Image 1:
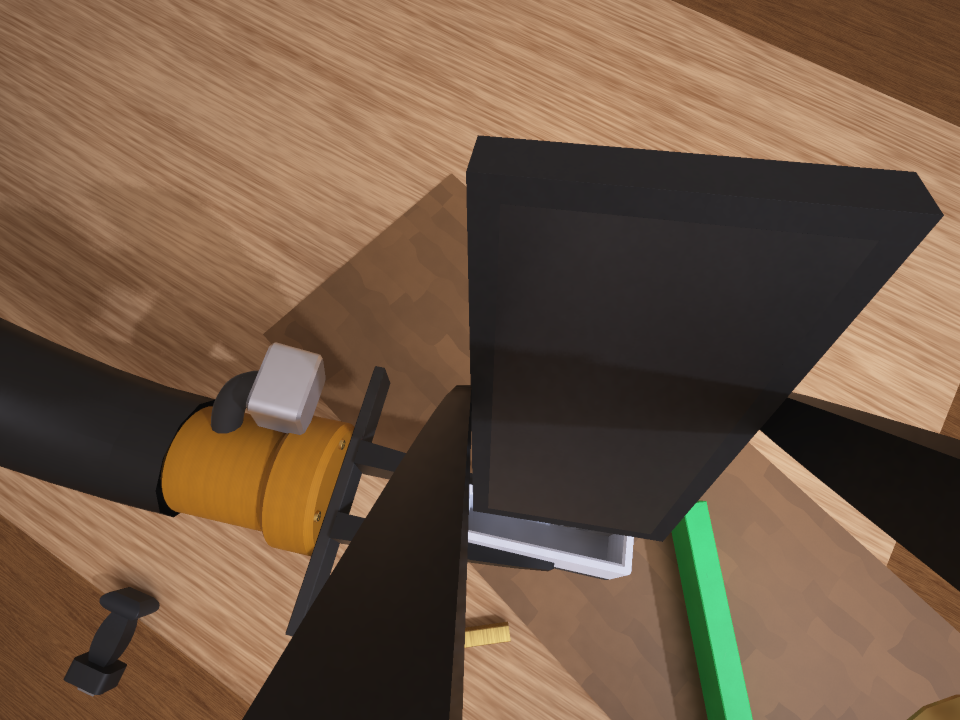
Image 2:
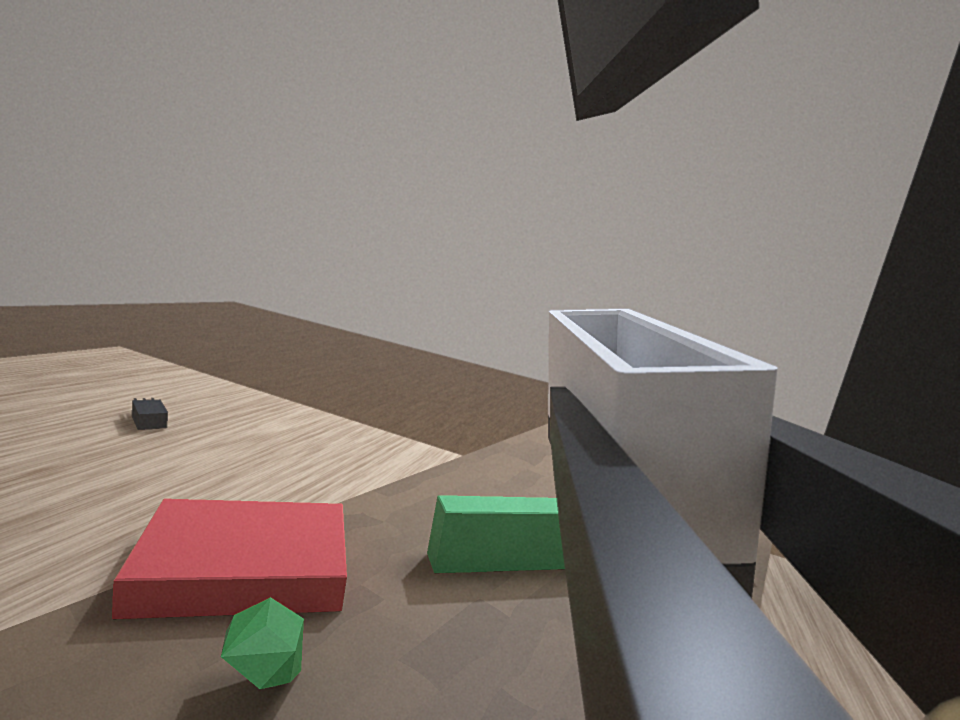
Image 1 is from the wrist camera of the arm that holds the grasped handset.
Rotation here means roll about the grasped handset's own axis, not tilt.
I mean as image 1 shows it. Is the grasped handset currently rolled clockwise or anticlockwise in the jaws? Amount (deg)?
Clockwise, 9.4 degrees
